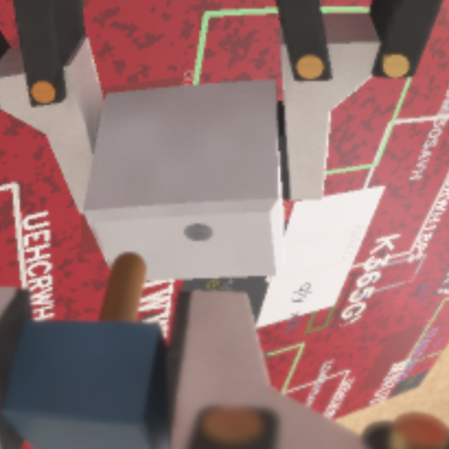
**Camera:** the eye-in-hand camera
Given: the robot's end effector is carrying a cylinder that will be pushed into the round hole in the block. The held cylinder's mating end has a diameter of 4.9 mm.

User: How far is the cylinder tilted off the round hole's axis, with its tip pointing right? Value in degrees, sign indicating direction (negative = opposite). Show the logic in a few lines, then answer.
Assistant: Tip at [132, 255]
20 mm back along its center line: [103, 382]
If it were straight, that would be at [117, 387]
The difference has a component of 13.8 px left
At about 8.0 px/mm, that's 13.8 / 8.0 = 1.7 mm
Its rear end leans asin(1.7 / 20) = 5° that way, so its tip points right
So: 5
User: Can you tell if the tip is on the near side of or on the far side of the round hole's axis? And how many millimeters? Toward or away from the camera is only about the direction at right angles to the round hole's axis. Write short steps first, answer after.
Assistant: Tip at [132, 255], round hole at [198, 232]
Gap along the axis ≈ 20.0 mm
Pushed straight in, it lands at [145, 151]
Its miss has a component of 75.7 px to the near side
Scale that way ≈ 3.79 px/mm
Offset = 75.7 / 3.79 = 20.0 mm
So: 20.0 mm to the near side
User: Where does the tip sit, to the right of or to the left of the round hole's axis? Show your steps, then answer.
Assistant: Tip at [132, 255], round hole at [198, 232]
Gap along the axis ≈ 20.0 mm
Pushed straight in, it lands at [145, 151]
Its miss has a component of 59.8 px left
Scale that way ≈ 5.97 px/mm
Offset = 59.8 / 5.97 = 10.0 mm
So: Left
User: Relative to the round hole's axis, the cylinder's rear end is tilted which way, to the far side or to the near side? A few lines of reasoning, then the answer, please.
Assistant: Tip at [132, 255]
20 mm back along its center line: [103, 382]
If it were straight, that would be at [117, 387]
The difference has a component of 3.7 px to the near side
At about 3.24 px/mm, that's 3.7 / 3.24 = 1.1 mm
Its rear end leans asin(1.1 / 20) = 3° that way, so its tip points to the far side
So: Near side
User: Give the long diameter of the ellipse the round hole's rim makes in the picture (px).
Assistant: 30
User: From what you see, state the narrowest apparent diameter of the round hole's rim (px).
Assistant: 18
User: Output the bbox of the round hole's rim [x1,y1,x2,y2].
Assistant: [183, 223, 213, 241]
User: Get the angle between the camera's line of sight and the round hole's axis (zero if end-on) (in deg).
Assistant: 53
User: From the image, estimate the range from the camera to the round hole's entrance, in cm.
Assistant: 12.1 cm
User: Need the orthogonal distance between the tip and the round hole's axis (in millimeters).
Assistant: 22.3
